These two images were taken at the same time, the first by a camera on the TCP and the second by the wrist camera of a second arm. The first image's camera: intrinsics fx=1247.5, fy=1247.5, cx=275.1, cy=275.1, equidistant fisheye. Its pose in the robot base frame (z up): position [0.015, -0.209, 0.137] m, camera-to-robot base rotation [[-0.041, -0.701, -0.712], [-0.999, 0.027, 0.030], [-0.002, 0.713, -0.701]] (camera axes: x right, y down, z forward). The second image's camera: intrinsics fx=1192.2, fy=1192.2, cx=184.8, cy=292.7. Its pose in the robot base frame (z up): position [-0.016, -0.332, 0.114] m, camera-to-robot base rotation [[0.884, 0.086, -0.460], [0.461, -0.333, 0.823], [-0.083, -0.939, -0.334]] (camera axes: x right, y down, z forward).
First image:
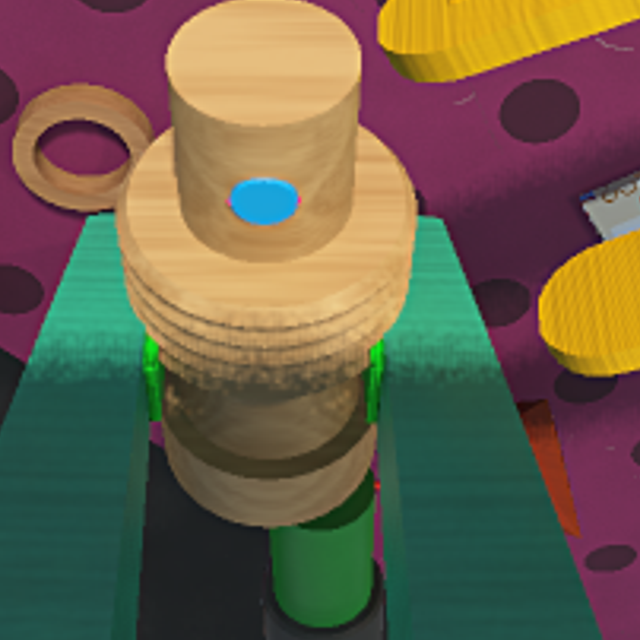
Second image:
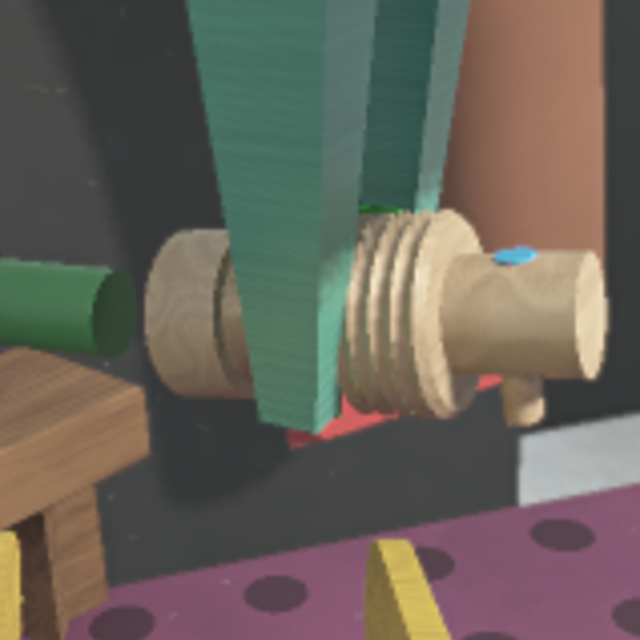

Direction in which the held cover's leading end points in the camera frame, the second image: [-0.85, 0.00, 0.52]
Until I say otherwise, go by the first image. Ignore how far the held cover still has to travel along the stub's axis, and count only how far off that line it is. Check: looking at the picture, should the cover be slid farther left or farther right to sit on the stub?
Farther right
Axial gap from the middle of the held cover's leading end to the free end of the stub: 8.0 mm
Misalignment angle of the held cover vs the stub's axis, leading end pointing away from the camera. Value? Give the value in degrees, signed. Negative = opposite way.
6.3
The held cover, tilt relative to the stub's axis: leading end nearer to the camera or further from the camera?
Further
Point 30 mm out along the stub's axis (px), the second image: (332, 338)
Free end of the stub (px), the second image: (115, 314)
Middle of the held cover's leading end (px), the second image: (188, 313)
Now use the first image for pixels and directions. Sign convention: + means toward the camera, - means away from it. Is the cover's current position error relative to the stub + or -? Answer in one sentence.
The error is -.
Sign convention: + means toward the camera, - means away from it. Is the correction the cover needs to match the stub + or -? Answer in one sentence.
The correction is +.
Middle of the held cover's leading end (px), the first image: (270, 434)
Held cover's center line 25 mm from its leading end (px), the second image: (367, 313)
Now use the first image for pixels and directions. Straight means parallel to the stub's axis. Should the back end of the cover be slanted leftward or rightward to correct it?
It should be slanted leftward.
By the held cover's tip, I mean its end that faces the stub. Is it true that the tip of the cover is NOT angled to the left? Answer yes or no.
no
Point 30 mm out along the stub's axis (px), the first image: (316, 290)
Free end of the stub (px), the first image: (320, 485)
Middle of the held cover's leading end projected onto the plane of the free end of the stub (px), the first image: (273, 479)
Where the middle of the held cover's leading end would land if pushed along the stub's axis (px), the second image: (135, 307)
